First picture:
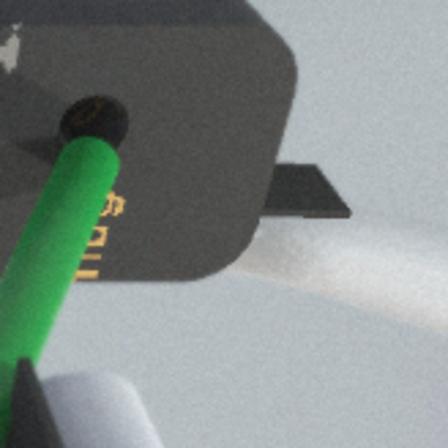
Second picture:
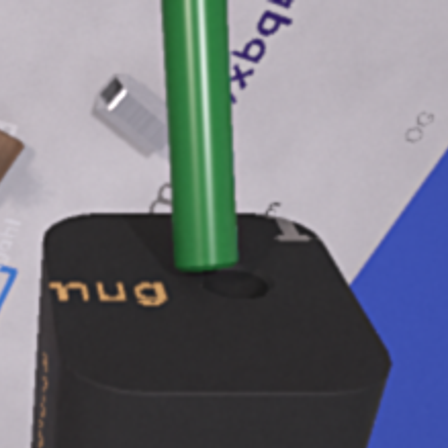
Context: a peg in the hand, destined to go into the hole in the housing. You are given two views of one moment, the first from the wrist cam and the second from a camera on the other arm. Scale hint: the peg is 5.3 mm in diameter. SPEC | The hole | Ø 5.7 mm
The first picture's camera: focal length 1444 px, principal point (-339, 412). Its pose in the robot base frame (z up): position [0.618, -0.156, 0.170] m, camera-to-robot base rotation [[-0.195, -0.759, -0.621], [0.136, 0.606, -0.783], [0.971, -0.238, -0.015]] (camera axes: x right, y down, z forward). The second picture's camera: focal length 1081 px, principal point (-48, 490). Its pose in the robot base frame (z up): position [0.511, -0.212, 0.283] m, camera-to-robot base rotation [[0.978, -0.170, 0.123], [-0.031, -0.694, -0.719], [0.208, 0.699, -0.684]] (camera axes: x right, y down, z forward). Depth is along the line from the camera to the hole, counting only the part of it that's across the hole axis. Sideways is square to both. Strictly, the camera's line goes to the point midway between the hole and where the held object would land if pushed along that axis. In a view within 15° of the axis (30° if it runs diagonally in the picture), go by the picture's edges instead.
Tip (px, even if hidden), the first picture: (89, 161)
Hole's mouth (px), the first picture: (91, 127)
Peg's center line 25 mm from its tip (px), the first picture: (19, 318)
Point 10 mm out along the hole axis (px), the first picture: (121, 178)
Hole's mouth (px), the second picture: (235, 280)
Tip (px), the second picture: (206, 268)
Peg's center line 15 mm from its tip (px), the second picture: (197, 83)
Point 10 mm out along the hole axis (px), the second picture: (256, 168)
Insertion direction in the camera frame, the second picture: [0.00, 0.78, 0.63]
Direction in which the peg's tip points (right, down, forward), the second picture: [0.10, 0.97, 0.23]
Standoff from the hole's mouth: 1.1 mm
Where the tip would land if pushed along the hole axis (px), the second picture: (204, 280)
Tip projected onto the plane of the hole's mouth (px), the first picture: (86, 155)

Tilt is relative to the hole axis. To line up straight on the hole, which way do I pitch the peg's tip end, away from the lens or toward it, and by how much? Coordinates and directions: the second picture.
Away from the lens, 23.3°

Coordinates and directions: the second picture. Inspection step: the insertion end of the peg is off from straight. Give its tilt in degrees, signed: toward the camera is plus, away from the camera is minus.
23.3°

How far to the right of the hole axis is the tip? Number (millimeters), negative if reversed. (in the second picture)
-2.6

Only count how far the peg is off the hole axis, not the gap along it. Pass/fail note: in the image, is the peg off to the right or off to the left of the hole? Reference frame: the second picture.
Off to the left

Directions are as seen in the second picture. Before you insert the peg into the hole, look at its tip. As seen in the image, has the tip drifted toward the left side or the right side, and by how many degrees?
The right side, 12.2 degrees

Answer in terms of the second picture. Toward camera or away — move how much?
0.7 mm away from the camera.
